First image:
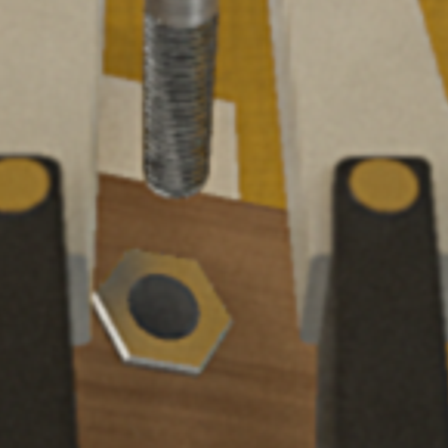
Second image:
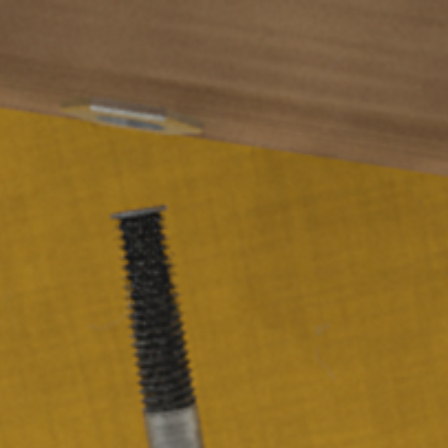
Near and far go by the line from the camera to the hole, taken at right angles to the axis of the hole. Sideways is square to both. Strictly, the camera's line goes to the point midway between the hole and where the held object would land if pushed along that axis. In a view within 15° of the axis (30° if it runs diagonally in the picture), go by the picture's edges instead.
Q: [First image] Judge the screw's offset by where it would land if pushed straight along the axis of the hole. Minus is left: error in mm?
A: -5.8 mm

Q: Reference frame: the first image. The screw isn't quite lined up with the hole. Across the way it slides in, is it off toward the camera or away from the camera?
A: away

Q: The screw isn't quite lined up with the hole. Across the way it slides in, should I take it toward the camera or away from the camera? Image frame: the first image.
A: toward

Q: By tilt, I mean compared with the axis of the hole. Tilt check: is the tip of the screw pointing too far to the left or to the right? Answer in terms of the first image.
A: right

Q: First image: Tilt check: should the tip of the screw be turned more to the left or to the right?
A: left

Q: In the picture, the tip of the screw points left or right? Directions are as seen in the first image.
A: right
